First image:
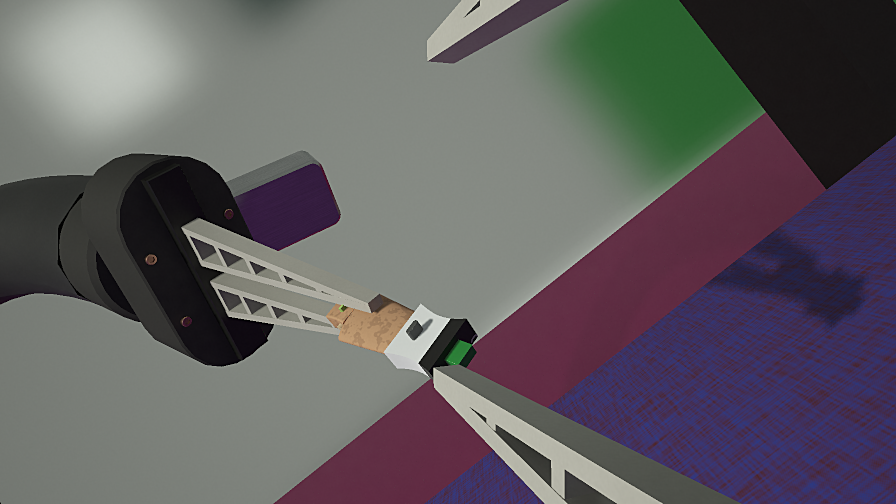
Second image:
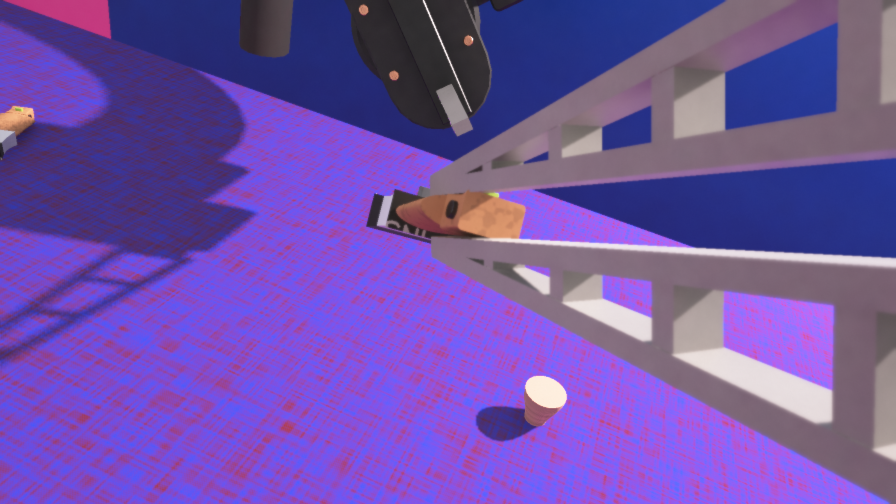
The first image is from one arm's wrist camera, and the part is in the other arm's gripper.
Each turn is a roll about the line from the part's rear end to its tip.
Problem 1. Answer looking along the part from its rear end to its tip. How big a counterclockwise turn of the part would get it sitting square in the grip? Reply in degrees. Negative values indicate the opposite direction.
16

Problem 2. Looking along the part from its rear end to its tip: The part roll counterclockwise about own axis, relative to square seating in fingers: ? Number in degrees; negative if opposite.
-16

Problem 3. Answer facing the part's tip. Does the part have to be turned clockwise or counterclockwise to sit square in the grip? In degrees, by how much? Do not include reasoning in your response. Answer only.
16° clockwise

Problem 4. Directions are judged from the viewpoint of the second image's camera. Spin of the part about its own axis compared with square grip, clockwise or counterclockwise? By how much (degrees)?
16° clockwise
